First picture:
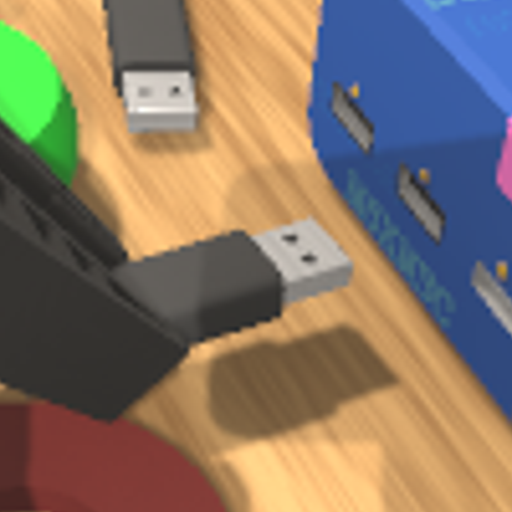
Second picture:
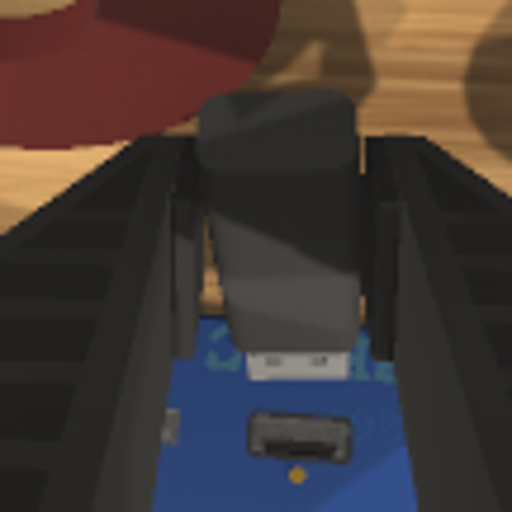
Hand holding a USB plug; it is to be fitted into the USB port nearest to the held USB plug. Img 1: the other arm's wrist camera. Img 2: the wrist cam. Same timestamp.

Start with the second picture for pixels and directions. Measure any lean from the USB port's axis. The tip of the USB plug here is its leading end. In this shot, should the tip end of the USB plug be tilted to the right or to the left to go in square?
It should be tilted to the left.
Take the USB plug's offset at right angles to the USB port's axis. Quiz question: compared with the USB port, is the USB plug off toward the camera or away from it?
Away from it
